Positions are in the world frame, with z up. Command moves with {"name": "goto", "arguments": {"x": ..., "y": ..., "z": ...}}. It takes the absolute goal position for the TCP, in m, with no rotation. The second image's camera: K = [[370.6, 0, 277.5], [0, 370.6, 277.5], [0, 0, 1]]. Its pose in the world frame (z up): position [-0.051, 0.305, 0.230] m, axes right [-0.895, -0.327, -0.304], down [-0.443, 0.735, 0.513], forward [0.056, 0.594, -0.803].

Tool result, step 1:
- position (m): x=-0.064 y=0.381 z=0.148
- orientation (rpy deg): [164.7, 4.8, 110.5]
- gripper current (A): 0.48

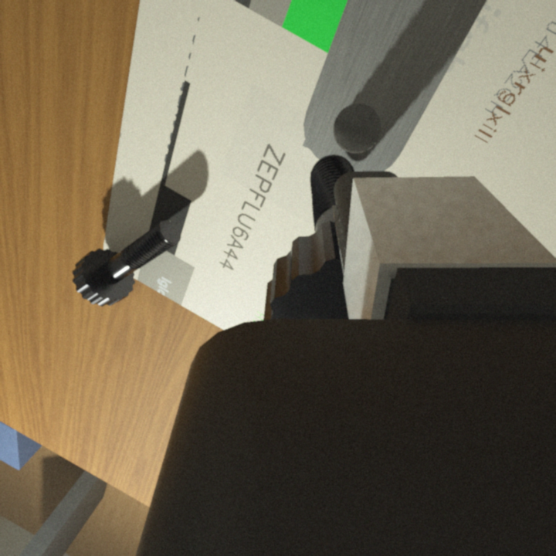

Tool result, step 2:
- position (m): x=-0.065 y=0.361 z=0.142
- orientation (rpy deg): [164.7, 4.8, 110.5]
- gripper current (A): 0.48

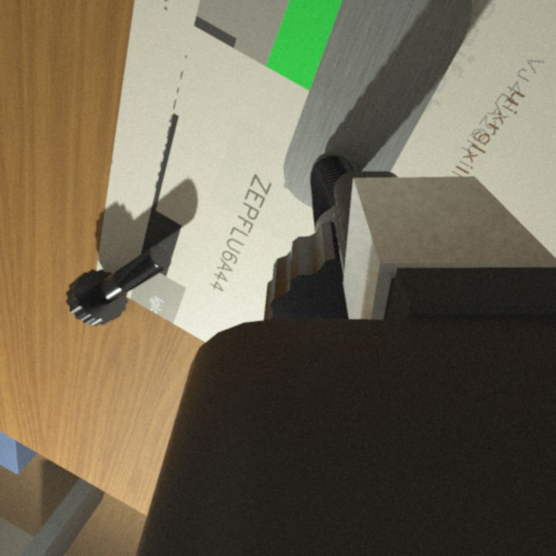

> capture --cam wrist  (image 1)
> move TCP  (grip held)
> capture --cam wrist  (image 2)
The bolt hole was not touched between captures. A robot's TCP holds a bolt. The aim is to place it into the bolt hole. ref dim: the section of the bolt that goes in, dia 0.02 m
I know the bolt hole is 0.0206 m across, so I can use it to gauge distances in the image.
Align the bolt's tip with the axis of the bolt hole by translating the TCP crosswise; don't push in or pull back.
{"name": "goto", "arguments": {"x": -0.065, "y": 0.361, "z": 0.142}}
